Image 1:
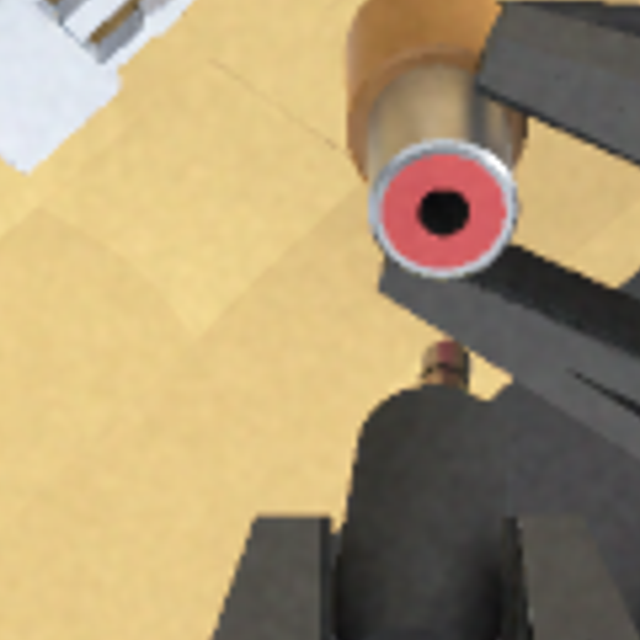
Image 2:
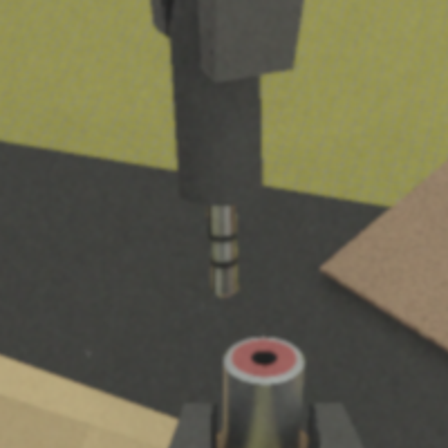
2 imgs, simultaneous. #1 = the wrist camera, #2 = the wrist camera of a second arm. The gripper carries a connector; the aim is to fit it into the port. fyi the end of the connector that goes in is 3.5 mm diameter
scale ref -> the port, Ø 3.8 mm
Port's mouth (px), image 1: [443, 212]
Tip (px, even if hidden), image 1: [447, 358]
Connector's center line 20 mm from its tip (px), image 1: [429, 500]
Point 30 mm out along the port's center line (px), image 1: [459, 406]
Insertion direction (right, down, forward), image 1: [0.00, -0.51, 0.86]
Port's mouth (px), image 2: [264, 358]
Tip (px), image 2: [224, 292]
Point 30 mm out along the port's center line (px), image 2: [269, 154]
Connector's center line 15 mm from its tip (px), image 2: [220, 182]
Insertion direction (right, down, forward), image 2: [0.00, 0.79, 0.61]
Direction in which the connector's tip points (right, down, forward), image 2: [0.04, 0.84, 0.54]
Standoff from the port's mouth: 11.8 mm
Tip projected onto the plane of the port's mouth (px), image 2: [224, 367]
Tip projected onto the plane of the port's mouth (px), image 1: [441, 285]
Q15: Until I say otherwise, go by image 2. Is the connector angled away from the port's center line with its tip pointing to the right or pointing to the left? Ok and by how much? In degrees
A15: Right, 2.2 degrees
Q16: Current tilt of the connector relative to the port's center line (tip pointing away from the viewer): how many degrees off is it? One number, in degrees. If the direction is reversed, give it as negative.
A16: -4.8
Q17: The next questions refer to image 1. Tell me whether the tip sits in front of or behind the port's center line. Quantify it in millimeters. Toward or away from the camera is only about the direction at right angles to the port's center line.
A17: Behind, 5.8 mm
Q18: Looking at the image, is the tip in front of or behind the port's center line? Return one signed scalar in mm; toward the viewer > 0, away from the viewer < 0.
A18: -5.8
